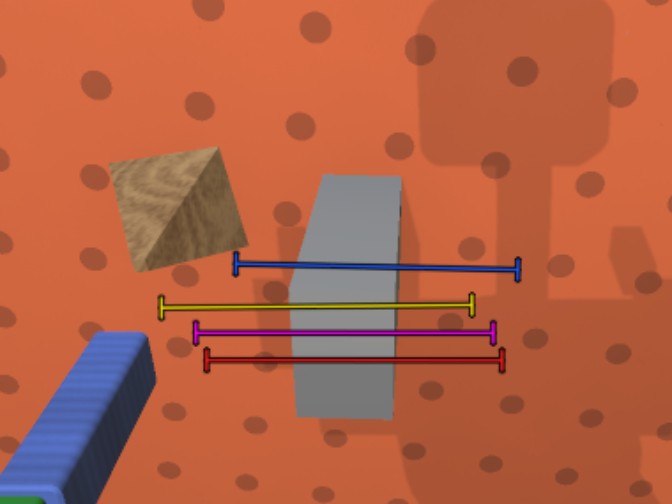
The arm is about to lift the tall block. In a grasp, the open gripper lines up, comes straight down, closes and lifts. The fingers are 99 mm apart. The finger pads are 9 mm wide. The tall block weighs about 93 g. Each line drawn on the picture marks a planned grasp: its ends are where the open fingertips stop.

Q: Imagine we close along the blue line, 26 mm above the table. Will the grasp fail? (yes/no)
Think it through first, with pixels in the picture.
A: Open fingertips: [235, 263] and [517, 269]
Way in: clear.
The fingers overlap it by 51 mm from their tips.
Width at the pads: 29 mm
Once gripped, the pads press on it head-on.
Weight: about 93 g
Center of mass: [354, 284], 1 mm horizontally from the middle of where it's gripped
The pads can hold that.
Answer: no
